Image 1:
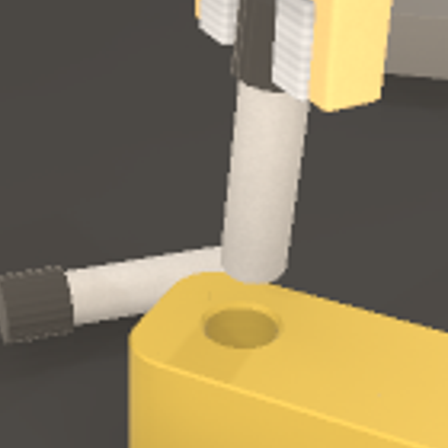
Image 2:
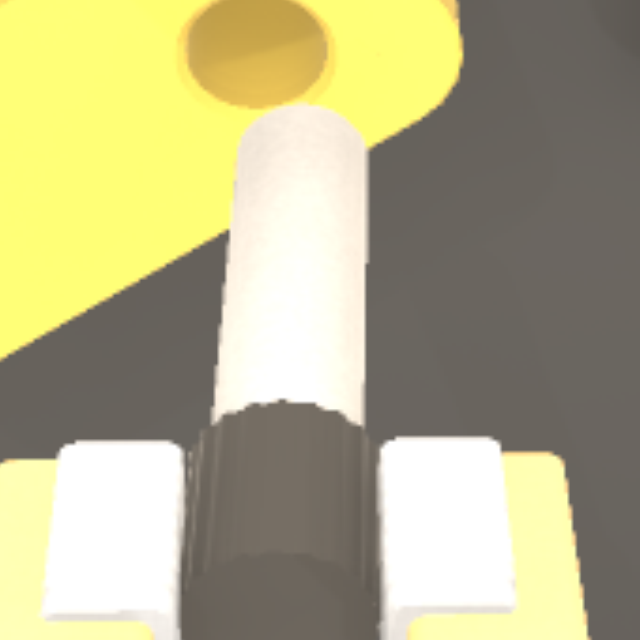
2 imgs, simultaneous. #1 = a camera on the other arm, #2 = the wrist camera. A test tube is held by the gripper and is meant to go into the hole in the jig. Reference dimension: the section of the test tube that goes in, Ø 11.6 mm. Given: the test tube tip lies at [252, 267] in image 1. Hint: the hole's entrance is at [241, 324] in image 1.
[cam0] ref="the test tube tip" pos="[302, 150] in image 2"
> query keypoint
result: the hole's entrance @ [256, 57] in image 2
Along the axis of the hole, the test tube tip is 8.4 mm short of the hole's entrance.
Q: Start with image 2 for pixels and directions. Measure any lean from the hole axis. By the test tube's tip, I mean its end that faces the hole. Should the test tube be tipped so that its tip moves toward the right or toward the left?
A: Its tip should move toward the left.
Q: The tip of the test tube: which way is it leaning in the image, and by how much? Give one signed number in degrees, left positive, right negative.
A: -2°
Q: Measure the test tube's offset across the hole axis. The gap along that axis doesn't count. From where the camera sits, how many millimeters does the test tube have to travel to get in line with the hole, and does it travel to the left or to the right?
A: 4.2 mm, to the left
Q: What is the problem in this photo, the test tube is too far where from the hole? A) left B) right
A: B
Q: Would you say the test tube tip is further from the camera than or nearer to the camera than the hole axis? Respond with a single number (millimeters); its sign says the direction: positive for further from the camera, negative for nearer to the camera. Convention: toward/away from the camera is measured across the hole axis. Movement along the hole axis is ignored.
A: 4.1
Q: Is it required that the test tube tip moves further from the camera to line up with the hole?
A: no
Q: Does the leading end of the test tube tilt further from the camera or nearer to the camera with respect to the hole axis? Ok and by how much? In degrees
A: 2° nearer
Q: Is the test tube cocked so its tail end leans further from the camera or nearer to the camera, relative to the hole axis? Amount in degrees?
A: 2° further
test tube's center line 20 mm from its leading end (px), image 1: [264, 167]
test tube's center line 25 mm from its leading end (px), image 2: [292, 351]
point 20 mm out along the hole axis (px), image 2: [253, 196]
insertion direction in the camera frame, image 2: [-0.06, -0.57, 0.82]
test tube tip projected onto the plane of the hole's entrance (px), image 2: [302, 94]
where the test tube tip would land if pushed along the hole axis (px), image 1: [250, 306]
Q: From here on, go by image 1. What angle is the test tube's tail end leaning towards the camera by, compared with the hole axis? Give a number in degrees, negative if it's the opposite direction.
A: 1
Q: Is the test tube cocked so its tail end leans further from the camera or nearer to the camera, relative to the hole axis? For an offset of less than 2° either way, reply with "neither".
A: neither
